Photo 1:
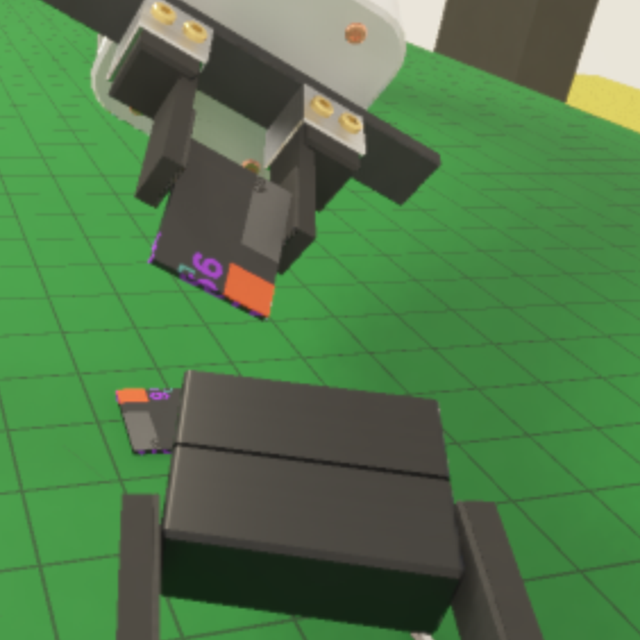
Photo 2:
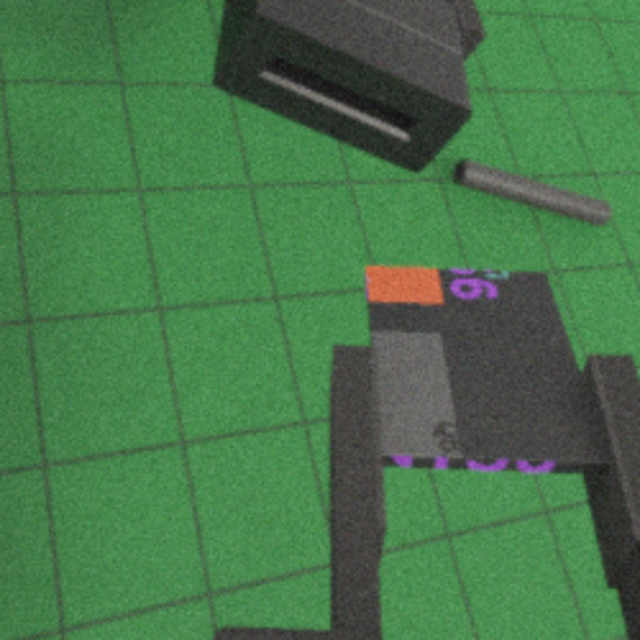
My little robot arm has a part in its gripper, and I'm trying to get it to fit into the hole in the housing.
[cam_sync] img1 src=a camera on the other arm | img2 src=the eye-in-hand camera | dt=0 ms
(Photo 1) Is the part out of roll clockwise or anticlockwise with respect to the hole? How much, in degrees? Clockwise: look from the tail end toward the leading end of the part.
anticlockwise, 27.3°

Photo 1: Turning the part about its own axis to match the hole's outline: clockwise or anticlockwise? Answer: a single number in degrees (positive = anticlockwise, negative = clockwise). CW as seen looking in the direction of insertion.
-27.3

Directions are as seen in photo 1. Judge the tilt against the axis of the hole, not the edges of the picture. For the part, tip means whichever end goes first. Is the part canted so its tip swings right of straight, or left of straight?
Left

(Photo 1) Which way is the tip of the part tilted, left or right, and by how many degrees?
Left, 5.7 degrees

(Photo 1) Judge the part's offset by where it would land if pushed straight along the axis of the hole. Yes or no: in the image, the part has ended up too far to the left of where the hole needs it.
Yes

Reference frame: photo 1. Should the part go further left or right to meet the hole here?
right

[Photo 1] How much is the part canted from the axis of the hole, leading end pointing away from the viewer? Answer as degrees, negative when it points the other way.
11.2

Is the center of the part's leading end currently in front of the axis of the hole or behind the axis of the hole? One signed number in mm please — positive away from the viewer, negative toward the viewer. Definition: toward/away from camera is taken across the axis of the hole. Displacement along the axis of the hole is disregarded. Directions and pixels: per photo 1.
-1.4

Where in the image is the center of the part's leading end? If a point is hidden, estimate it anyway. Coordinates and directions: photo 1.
(208, 290)

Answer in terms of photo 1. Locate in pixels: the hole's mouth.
(303, 419)

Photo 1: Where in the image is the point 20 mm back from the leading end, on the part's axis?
(228, 210)

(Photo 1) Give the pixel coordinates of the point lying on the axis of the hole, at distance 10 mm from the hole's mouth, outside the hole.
(303, 372)

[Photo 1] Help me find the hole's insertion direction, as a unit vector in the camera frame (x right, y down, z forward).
[-0.14, 0.64, -0.75]

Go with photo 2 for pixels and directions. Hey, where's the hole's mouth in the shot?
(343, 99)

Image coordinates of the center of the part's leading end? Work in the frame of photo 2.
(454, 274)

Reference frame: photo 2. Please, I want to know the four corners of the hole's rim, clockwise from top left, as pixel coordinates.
(274, 59), (418, 123), (407, 136), (265, 73)

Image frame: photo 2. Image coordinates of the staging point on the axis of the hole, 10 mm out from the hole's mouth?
(343, 144)

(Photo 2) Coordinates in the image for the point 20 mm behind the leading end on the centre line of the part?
(477, 382)

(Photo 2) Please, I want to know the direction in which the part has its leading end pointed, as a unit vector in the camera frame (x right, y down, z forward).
[0.03, -0.48, 0.88]

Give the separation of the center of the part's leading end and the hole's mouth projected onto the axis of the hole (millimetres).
27.0 mm

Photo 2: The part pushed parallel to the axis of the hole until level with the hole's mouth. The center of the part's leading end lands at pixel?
(438, 138)

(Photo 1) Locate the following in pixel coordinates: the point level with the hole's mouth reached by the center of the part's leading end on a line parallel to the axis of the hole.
(193, 403)

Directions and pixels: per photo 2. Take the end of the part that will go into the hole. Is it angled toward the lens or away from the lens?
Away from the lens

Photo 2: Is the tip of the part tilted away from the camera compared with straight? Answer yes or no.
yes

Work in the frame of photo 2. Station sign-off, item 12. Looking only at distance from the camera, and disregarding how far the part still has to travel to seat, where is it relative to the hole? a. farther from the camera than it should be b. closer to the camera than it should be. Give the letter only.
a

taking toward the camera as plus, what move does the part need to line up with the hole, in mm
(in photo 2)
+9.3 mm
